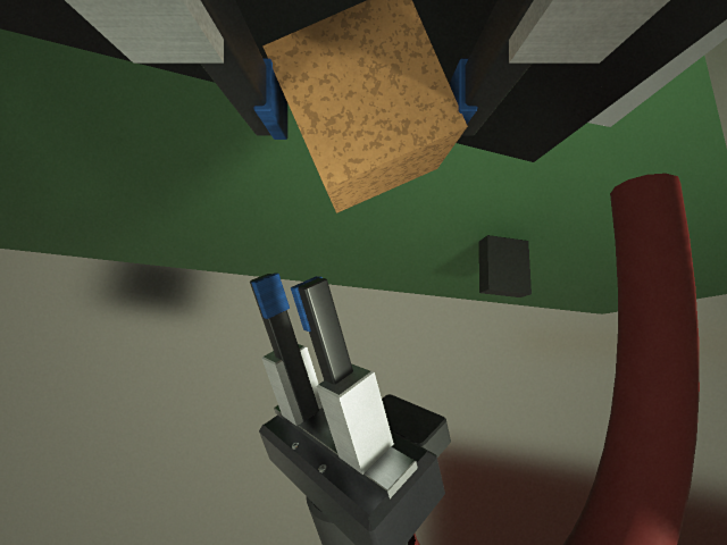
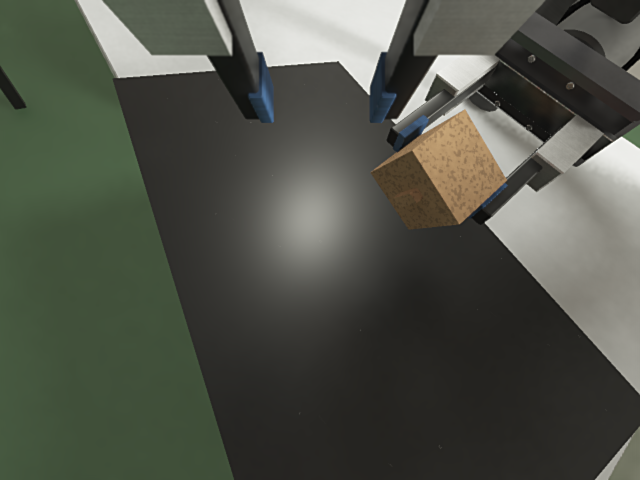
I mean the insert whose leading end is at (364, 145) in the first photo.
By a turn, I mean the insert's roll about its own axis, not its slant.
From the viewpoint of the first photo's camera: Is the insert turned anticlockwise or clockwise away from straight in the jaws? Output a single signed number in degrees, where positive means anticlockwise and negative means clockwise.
24
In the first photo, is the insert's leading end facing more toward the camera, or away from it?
Away
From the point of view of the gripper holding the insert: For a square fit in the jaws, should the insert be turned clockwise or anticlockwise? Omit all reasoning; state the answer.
Clockwise
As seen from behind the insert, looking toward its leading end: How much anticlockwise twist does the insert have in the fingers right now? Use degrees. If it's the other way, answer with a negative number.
24
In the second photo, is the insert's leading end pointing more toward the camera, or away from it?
Toward
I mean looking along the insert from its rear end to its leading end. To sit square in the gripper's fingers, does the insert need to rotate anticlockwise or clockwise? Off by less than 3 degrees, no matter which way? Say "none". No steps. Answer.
Clockwise
